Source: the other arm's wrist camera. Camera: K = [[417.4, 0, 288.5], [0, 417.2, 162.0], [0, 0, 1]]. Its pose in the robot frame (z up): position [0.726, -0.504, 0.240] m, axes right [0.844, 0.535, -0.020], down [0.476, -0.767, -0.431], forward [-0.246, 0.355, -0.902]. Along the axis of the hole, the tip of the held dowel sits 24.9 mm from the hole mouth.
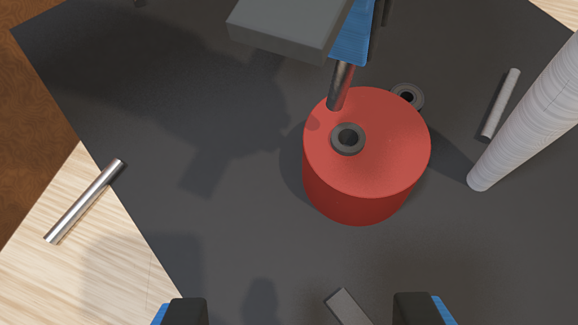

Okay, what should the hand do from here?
Swing the held dowel's rear end 5° left, pivoting on its tip. Shift the held dowel 9.5 mm right and 1.4 mm closer to the camera. Then slide it straight in.
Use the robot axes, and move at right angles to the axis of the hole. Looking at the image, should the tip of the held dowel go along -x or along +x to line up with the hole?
+x
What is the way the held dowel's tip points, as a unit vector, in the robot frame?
[-0.07, -0.06, -1.00]
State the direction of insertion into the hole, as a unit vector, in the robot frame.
[0.00, 0.00, -1.00]
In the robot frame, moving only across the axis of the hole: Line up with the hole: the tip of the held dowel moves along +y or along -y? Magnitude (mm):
+y, 2.0 mm
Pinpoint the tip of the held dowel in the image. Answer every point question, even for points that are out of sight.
(334, 104)
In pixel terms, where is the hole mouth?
(348, 136)
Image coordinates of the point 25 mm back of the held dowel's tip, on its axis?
(344, 69)
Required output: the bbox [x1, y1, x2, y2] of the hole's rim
[338, 127, 358, 145]
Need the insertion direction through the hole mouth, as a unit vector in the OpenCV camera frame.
[0.02, 0.43, 0.90]
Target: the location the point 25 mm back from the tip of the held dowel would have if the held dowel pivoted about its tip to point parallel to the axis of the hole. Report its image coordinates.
(339, 70)
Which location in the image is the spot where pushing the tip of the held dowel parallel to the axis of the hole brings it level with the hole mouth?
(330, 131)
